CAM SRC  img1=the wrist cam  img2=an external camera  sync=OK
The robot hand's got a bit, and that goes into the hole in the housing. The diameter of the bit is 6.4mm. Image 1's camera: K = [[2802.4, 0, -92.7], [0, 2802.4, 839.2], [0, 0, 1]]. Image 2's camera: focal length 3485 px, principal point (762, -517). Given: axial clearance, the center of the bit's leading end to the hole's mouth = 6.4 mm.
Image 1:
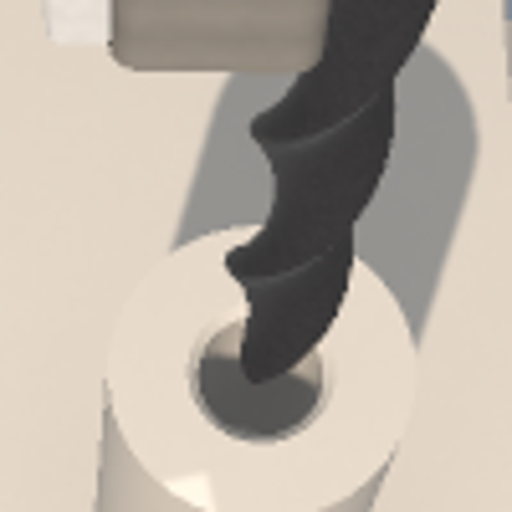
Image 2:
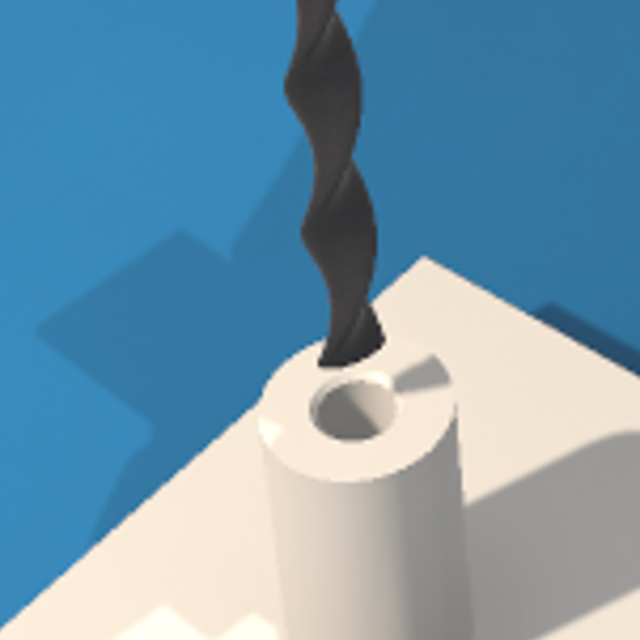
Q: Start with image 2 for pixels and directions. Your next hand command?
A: It's lined up and straight, so push it straight in.

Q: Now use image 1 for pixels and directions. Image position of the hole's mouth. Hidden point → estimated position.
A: (261, 371)

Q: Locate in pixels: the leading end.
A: (271, 329)

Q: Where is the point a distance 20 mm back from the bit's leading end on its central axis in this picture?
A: (309, 178)

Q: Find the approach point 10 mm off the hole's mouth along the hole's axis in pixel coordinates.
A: (277, 307)

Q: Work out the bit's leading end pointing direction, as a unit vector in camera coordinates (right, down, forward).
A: [0.04, 0.17, 0.98]

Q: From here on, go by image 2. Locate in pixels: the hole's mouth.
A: (356, 405)

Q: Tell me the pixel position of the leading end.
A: (351, 351)

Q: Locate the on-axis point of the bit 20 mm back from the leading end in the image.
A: (332, 177)

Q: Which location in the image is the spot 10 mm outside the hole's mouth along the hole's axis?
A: (347, 322)

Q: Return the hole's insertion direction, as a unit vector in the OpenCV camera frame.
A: [0.02, 0.85, 0.53]

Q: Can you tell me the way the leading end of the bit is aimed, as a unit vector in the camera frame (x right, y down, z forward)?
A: [0.02, 0.85, 0.53]

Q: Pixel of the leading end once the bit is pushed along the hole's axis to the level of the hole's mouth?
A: (357, 405)

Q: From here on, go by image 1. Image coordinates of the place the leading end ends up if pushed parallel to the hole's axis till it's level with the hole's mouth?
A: (261, 370)
